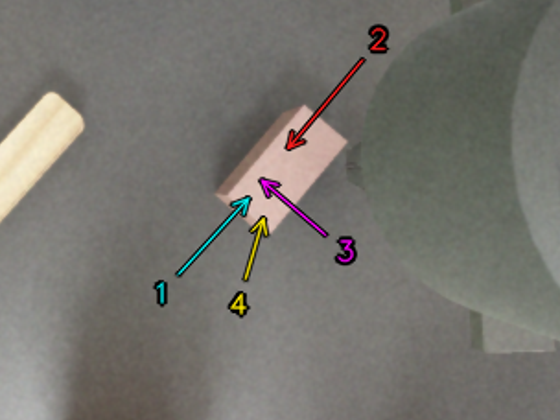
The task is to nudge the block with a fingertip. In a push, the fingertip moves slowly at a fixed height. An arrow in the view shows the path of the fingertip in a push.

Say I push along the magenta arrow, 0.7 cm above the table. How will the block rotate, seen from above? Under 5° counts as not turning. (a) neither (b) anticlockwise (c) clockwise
c
